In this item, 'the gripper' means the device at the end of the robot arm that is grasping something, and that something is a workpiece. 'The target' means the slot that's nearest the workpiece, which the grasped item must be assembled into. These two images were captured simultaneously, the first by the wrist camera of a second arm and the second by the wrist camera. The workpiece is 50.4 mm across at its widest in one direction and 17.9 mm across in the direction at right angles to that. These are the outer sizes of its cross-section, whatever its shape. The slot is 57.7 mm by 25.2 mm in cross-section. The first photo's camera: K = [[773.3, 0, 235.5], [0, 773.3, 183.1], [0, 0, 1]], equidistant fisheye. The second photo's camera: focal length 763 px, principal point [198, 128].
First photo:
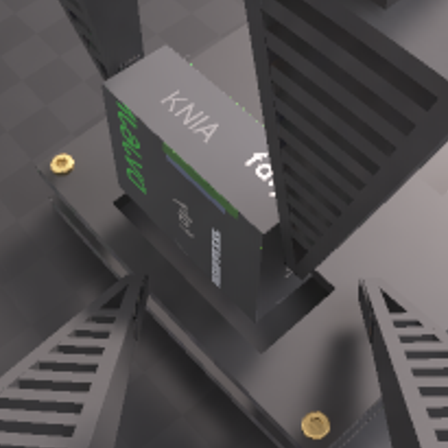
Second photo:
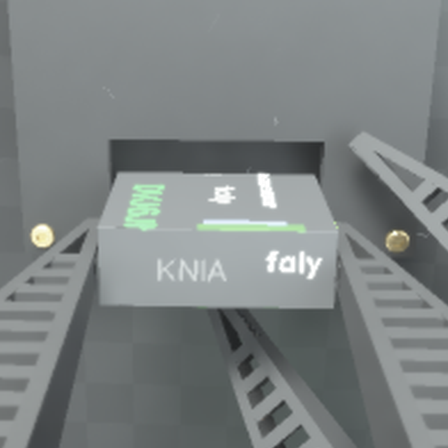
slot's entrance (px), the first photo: [219, 244]
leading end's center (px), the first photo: [211, 230]
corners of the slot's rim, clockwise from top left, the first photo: [112, 202], [184, 149], [336, 288], [261, 354]
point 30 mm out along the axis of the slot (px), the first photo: [213, 178]
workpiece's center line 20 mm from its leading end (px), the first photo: [210, 181]
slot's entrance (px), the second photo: [215, 184]
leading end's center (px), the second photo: [215, 206]
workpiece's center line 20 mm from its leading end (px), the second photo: [216, 236]
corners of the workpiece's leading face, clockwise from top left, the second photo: [118, 172], [314, 174], [311, 239], [119, 236]
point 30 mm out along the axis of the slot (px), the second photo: [216, 232]
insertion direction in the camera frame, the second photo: [0.02, -0.31, 0.95]
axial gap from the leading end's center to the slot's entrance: 9.7 mm
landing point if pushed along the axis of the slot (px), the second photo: [215, 191]
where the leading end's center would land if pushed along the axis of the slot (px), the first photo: [213, 249]

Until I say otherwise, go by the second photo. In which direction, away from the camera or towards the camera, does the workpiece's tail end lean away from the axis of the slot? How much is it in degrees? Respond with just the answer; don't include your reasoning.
3° towards

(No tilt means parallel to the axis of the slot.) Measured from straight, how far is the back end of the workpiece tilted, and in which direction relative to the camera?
3°, toward the camera

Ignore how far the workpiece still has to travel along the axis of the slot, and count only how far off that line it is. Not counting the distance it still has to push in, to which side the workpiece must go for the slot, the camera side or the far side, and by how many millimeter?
To the camera side, 2.2 mm.

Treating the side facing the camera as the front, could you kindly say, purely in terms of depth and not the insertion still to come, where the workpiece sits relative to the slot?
Behind it

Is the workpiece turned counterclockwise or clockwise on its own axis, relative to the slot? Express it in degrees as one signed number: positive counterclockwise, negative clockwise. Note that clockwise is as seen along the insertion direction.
0
